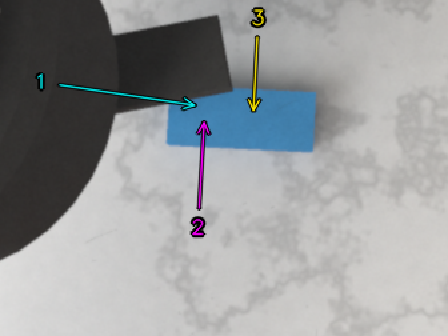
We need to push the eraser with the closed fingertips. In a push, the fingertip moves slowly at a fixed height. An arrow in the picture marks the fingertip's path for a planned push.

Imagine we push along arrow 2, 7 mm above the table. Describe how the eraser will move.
It slides, and turns clockwise by about 25° (seen from above).
